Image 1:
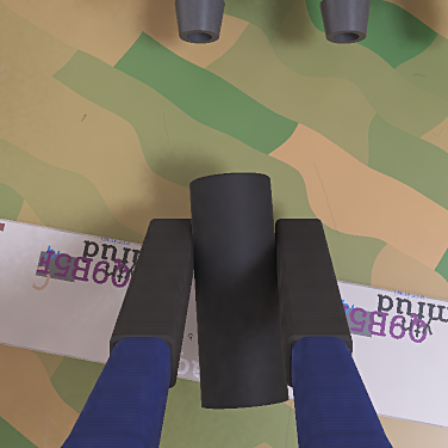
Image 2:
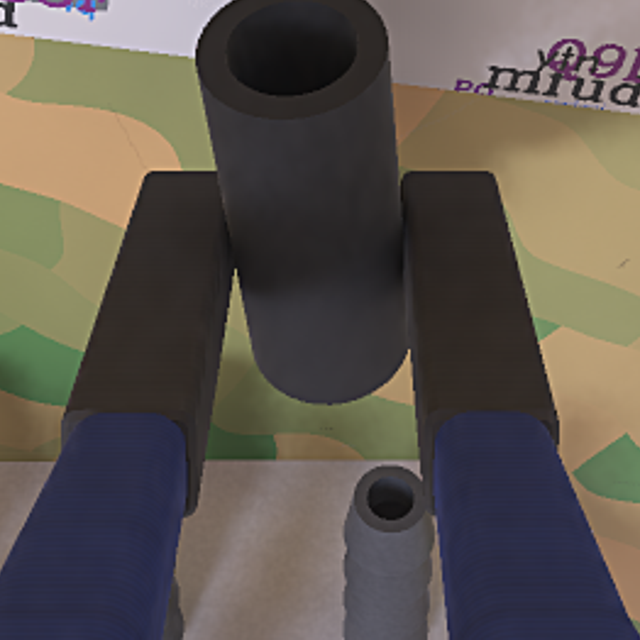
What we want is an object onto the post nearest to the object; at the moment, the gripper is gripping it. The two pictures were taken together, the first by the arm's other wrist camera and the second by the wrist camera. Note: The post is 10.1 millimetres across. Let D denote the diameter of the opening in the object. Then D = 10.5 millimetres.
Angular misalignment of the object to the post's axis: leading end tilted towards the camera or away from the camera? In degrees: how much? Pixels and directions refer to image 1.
1° away
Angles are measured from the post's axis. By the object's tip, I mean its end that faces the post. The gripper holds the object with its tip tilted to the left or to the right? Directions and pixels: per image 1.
The tip is tilted to the left.
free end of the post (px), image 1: (199, 36)
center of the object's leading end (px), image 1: (229, 180)
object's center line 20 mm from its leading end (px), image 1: (237, 290)
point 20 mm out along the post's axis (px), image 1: (197, 137)
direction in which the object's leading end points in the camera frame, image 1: [-0.08, -0.96, 0.27]
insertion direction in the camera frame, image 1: [0.00, -0.97, 0.26]
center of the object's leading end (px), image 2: (331, 335)
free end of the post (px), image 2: (390, 498)
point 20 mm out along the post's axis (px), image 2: (394, 389)
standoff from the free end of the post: 28.1 mm
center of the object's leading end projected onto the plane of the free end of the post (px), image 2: (332, 494)
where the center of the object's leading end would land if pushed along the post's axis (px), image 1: (230, 37)
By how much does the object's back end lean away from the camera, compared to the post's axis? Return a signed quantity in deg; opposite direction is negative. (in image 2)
-1
